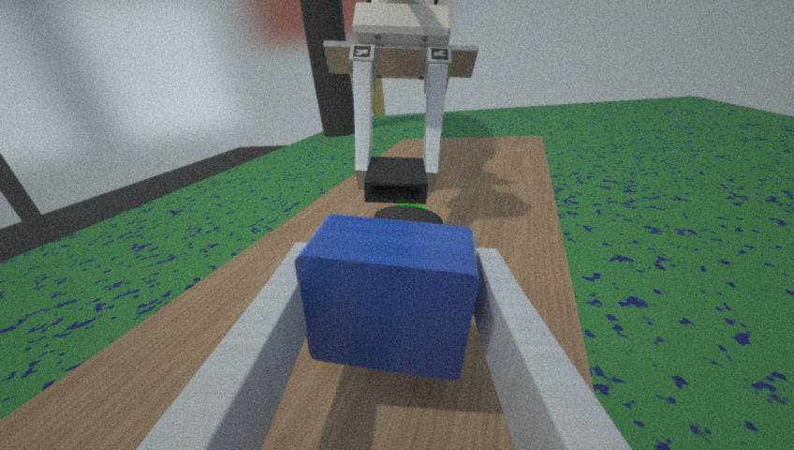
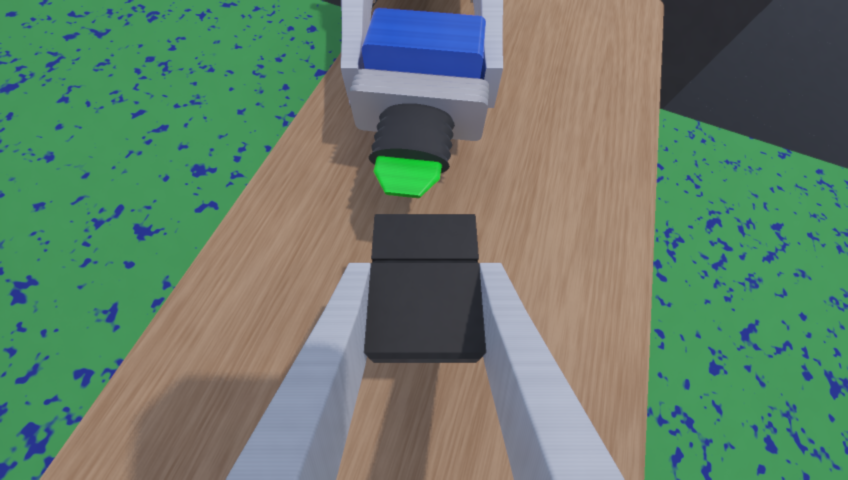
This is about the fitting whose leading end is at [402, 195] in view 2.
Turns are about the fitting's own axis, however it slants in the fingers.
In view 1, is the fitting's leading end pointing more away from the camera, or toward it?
away
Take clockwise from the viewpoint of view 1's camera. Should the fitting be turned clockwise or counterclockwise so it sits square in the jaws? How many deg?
0°
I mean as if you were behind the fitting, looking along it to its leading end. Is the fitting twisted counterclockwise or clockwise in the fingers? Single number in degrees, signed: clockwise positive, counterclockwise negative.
0
